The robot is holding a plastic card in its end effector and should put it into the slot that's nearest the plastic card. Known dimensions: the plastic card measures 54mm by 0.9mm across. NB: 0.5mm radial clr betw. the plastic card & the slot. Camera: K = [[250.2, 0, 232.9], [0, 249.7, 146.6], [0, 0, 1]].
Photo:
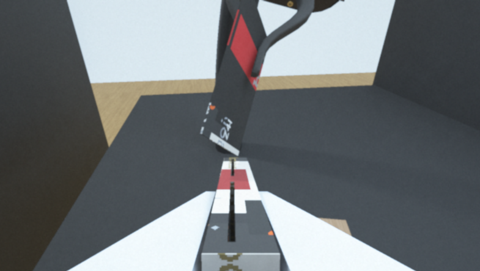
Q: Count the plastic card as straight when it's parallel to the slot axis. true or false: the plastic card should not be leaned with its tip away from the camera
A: false

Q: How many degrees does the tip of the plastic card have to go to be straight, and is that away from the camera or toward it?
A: 14°, away from the camera

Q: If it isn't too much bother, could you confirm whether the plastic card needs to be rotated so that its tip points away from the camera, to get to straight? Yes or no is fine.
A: Yes

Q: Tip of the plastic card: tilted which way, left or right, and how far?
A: 16° to the left

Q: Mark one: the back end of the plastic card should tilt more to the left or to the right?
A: left

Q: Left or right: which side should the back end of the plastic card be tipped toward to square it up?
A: Left

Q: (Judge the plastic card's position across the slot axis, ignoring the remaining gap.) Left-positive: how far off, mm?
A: 6.1 mm
